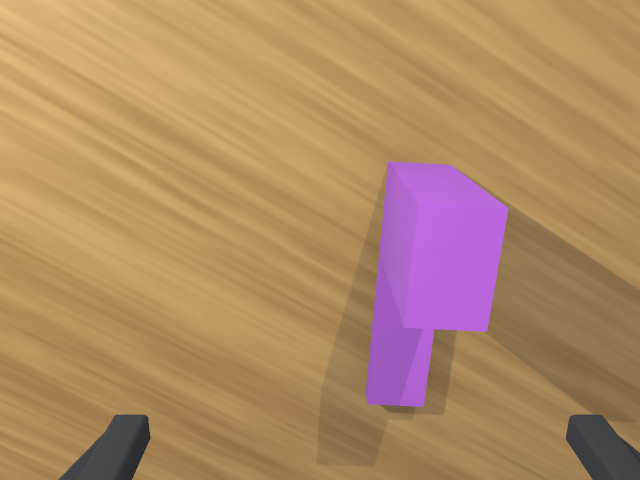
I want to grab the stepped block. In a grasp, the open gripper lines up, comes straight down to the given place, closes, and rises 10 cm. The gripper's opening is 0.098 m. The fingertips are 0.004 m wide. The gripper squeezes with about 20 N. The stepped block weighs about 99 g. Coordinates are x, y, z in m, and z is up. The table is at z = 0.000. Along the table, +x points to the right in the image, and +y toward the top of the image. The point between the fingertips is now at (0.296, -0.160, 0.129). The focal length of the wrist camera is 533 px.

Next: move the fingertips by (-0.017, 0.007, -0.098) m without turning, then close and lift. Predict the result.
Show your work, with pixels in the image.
Open fingertips: (178, 256) and (420, 256)
Their height above the table: 0.031 m
Way in: a finger hits the stepped block at (466, 293).
Answer: A finger hits the stepped block on the way in.
